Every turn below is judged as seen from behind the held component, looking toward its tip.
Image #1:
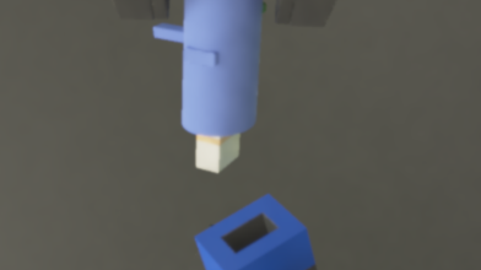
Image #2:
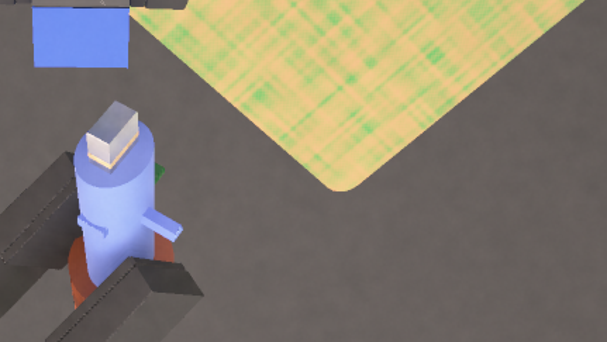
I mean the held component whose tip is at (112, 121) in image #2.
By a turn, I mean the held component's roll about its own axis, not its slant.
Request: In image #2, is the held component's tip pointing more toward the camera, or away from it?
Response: toward

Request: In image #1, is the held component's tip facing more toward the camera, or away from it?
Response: away

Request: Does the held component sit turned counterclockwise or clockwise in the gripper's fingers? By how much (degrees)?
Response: 27° clockwise

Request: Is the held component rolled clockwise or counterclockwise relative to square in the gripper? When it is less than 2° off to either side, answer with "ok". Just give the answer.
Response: clockwise
